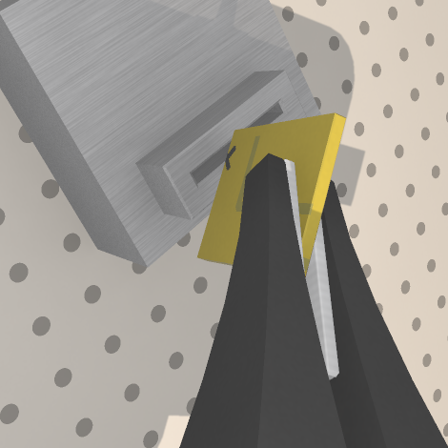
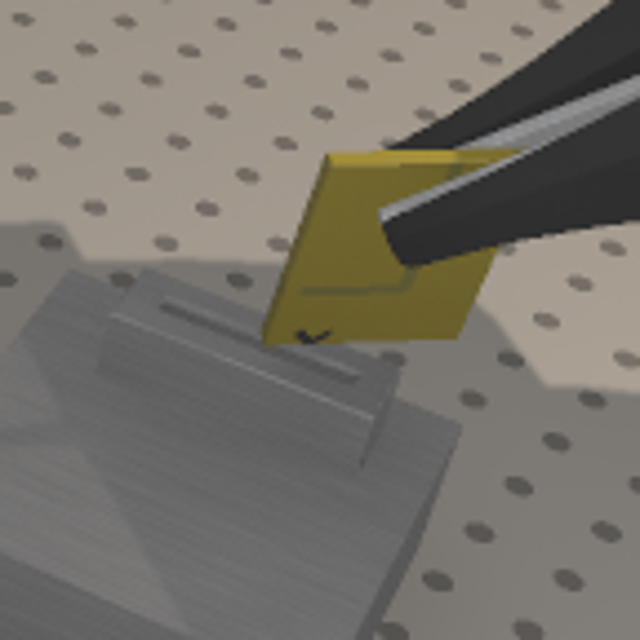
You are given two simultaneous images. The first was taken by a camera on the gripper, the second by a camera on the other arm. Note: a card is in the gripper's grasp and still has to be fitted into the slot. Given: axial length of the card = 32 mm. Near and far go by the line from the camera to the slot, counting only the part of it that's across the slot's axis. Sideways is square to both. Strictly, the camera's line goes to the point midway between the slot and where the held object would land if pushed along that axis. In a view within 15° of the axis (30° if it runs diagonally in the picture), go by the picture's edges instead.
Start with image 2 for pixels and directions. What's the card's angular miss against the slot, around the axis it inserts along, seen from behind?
36 degrees counterclockwise
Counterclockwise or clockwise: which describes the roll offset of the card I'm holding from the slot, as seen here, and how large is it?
Counterclockwise, 36°.
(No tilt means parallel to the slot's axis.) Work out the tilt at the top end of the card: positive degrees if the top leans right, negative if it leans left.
+3°
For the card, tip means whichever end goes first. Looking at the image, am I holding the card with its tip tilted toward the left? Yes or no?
Yes
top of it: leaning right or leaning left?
right
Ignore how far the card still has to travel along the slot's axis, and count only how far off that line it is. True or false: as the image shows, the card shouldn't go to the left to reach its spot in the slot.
False
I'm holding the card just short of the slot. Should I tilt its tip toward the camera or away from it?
Toward the camera.
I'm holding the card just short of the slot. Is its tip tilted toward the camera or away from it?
Away from the camera.
